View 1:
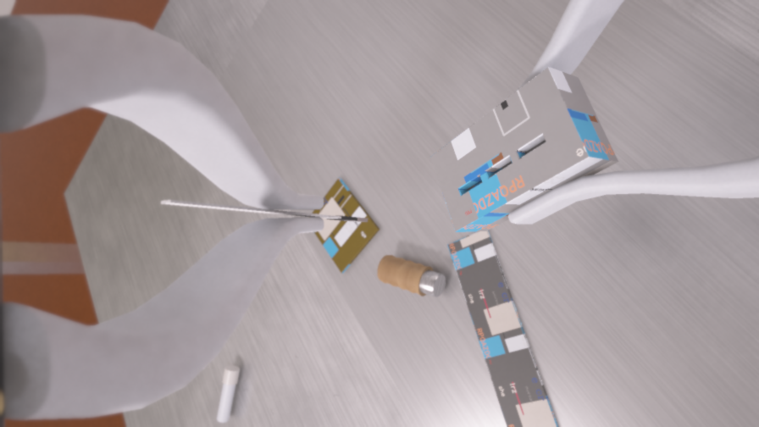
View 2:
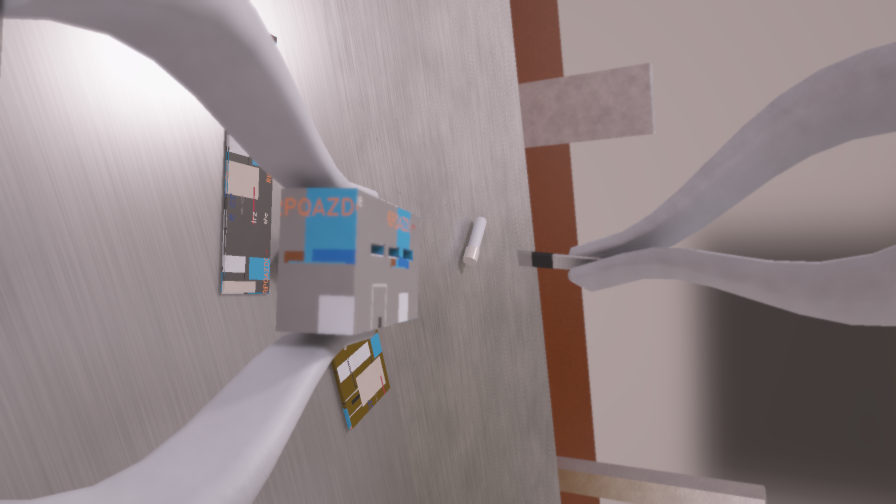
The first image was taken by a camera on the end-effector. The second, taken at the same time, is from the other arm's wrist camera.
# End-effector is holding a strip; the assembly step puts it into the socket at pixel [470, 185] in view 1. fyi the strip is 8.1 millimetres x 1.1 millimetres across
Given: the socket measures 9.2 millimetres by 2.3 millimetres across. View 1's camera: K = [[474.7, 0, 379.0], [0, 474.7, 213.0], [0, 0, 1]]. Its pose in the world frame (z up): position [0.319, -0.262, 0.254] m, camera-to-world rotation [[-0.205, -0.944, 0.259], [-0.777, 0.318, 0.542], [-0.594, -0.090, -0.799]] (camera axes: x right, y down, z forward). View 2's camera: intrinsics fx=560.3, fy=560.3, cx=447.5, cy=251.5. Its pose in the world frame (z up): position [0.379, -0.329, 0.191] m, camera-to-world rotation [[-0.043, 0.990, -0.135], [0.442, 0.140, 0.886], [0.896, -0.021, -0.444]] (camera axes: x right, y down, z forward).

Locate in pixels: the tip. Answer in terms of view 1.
[360, 220]

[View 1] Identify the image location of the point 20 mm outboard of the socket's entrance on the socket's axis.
[424, 182]

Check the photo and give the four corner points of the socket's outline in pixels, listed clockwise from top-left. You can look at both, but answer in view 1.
[458, 188], [479, 175], [481, 182], [461, 195]

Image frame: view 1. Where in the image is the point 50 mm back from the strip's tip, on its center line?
[202, 205]

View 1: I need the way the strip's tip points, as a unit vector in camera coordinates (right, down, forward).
[0.77, 0.08, 0.63]

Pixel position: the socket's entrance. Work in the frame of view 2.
[408, 254]

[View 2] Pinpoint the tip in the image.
[518, 258]

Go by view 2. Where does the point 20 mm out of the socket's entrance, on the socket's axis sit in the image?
[485, 256]

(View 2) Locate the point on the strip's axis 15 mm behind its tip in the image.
[570, 262]

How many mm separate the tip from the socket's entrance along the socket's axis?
26.4 mm

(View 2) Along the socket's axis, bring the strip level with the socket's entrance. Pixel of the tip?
[430, 256]

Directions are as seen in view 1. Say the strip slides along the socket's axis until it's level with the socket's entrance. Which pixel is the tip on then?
[419, 219]

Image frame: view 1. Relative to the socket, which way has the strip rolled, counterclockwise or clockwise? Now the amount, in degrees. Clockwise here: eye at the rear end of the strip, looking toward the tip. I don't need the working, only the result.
clockwise, 24 degrees

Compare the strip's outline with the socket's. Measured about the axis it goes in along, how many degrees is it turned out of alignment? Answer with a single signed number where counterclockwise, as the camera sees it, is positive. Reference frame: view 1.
-24 degrees

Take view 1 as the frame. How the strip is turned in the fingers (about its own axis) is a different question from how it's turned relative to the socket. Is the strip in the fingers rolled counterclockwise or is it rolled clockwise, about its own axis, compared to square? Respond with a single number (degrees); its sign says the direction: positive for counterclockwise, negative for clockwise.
0

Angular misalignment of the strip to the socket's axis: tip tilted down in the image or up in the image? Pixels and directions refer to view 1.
down

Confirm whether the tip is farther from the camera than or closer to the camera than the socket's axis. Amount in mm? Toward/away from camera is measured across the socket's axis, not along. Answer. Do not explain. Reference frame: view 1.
farther, 22.4 mm

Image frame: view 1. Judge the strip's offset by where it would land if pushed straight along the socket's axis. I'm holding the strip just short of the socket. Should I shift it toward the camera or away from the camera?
I should shift it toward the camera.
